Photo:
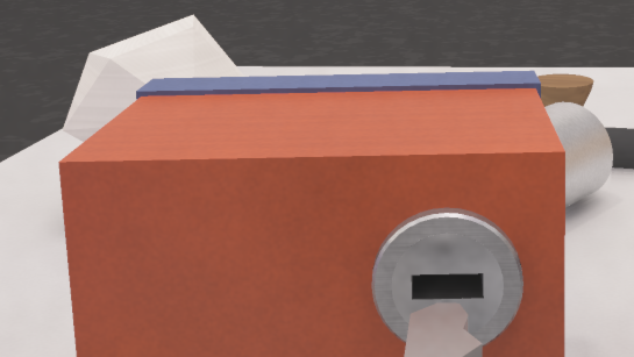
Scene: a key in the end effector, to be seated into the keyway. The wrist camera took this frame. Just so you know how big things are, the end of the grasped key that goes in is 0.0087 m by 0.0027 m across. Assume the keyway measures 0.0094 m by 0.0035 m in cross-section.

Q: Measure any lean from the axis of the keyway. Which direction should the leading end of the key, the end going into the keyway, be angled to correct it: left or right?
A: left

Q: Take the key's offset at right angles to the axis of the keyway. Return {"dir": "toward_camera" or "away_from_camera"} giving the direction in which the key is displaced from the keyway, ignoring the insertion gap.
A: {"dir": "toward_camera"}

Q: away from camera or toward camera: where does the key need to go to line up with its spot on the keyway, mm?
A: away from camera, 1.3 mm
